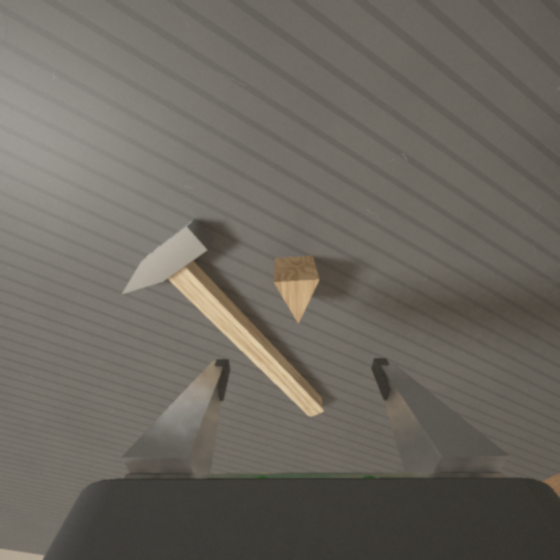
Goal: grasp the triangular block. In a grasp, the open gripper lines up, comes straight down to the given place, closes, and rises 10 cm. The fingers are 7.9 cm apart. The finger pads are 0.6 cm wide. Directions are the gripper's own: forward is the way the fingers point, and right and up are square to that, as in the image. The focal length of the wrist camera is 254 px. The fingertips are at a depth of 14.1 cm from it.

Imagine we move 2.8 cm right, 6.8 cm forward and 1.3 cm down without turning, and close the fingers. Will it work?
No.

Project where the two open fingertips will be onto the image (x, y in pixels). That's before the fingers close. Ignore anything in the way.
[280, 311] and [377, 310]
